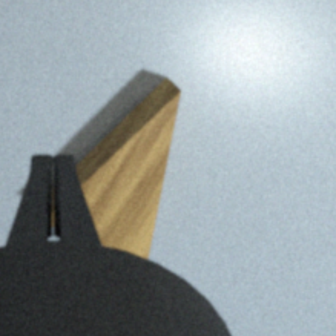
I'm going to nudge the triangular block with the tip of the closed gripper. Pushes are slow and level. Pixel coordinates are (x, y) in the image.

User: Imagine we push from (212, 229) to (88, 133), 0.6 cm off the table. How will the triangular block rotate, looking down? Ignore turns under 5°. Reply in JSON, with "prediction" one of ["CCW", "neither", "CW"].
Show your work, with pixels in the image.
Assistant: In the image, it goes mostly left.
The center of mass is at (118, 183). Projected to the push's height, it's at (116, 178).
The push's line passes above the center of mass.
Pushing left, above the center of mass, turns it counterclockwise.
Answer: {"prediction": "CCW"}
